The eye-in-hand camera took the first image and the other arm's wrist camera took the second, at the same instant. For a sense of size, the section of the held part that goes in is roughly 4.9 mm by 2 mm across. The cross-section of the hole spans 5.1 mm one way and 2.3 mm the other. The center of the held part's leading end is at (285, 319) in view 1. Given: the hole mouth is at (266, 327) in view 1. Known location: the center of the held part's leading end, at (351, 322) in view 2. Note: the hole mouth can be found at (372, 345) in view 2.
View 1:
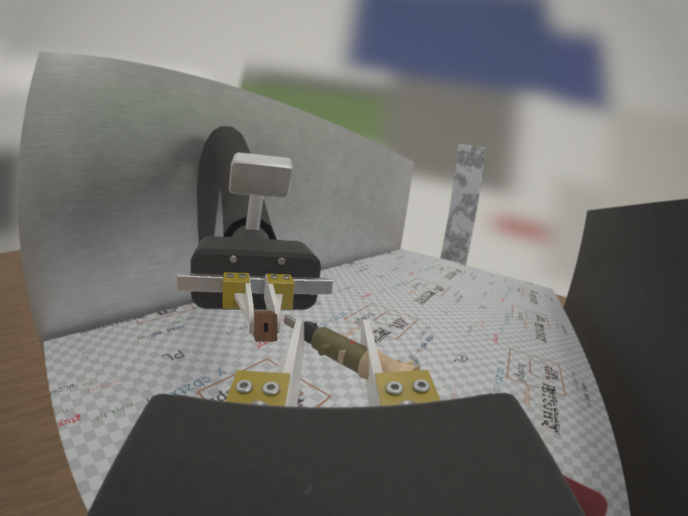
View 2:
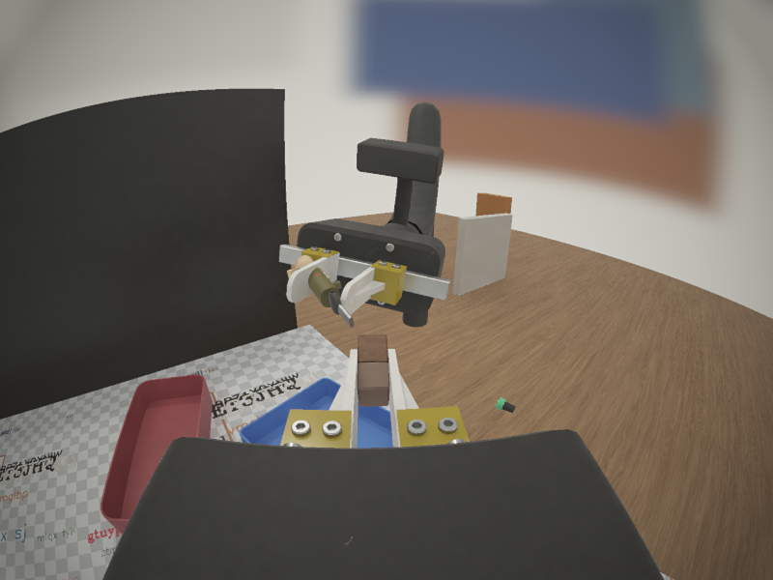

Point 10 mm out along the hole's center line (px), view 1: (268, 331)
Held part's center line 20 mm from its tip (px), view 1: (313, 334)
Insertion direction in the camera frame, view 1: [-0.37, 0.07, 0.93]
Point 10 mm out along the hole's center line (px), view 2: (372, 326)
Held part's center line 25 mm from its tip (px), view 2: (329, 296)
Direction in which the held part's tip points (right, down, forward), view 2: [0.49, 0.42, -0.77]
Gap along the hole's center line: 7.8 mm
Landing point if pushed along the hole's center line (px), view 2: (350, 337)
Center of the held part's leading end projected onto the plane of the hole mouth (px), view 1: (282, 317)
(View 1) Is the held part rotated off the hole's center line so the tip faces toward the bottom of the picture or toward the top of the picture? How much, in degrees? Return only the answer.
14° up
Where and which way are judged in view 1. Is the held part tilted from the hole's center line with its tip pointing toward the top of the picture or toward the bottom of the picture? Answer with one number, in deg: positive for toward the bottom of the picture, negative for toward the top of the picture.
-14
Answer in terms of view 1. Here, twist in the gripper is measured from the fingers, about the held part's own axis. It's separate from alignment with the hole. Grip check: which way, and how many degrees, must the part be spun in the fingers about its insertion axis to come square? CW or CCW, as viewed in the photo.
CCW 13°
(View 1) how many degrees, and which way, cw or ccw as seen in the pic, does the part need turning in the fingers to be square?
13° ccw
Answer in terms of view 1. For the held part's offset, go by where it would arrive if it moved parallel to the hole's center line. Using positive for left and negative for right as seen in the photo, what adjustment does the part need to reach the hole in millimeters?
+8.5 mm
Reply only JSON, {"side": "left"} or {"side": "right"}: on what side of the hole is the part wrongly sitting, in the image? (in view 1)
{"side": "right"}
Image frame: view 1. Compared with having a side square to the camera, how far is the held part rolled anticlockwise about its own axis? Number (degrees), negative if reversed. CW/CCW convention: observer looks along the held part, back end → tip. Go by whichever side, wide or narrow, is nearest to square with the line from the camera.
29
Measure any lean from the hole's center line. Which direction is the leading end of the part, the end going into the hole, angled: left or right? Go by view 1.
left
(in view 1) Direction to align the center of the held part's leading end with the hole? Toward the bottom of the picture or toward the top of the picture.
Down
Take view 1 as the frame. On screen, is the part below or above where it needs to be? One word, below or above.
above
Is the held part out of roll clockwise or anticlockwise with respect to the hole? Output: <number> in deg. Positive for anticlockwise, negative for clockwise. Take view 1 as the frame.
-1
